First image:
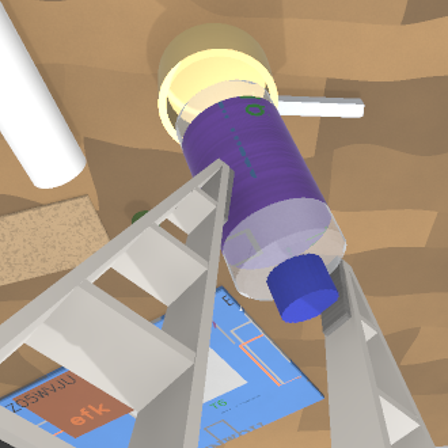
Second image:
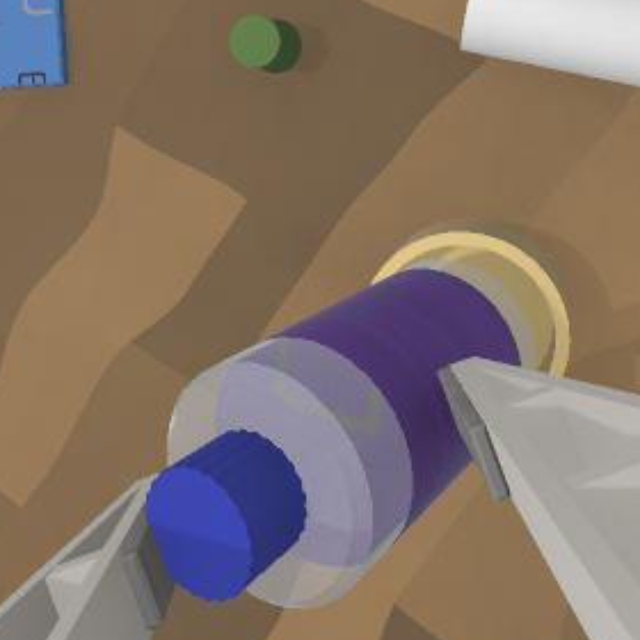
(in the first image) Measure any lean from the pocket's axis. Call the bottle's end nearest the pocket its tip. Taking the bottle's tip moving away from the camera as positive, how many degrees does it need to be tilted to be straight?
17°
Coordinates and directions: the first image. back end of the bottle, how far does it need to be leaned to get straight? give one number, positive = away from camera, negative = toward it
-17°
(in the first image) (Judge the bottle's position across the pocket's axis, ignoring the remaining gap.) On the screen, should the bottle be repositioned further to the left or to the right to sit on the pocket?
It should be repositioned further to the left.
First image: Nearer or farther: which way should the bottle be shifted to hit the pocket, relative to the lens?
Nearer
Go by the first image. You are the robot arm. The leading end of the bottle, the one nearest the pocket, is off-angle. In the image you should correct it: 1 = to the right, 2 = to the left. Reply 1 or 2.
1
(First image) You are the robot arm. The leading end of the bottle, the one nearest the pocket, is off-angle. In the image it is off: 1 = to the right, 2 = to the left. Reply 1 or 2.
2
